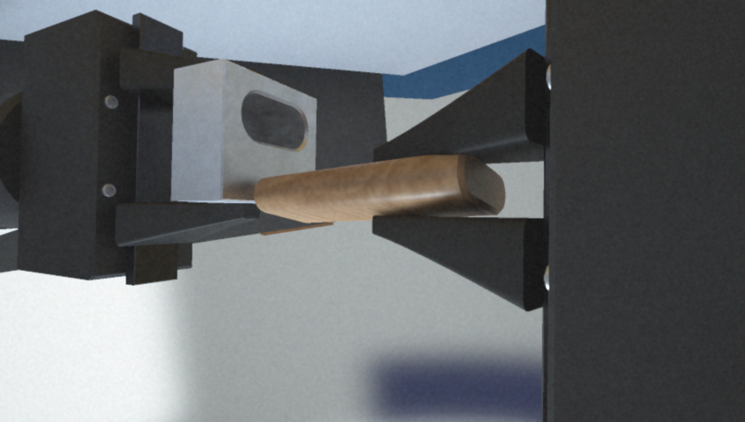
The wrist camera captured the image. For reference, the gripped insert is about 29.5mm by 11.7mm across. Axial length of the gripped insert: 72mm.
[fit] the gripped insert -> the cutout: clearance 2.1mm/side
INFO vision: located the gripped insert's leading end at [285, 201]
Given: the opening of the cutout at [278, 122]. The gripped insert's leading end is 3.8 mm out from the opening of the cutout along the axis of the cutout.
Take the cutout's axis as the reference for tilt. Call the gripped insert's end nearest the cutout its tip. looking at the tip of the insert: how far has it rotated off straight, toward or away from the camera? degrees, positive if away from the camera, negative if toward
+8°
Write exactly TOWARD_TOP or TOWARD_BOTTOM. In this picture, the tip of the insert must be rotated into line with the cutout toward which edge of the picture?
TOWARD_TOP
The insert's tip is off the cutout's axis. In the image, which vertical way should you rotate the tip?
Up
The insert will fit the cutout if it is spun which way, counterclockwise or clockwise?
counterclockwise
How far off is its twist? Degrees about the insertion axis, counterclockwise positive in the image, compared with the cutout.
-11
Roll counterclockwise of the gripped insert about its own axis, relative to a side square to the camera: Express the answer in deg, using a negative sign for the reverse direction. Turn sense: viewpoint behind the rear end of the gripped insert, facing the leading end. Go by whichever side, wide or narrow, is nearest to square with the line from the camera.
-16
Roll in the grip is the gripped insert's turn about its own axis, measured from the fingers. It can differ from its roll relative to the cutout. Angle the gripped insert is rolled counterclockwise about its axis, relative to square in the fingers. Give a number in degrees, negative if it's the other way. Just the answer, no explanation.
-11
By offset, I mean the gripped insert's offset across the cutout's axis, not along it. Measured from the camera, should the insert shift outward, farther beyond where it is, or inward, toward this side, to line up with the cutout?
Outward
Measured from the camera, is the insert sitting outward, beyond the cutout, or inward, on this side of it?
Inward
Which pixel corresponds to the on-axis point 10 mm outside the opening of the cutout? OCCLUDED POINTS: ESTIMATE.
[301, 120]
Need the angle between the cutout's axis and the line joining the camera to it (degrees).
51°
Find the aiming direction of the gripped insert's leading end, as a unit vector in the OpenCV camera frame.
[-0.81, 0.05, 0.59]
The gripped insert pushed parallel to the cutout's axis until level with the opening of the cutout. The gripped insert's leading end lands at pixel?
[277, 201]
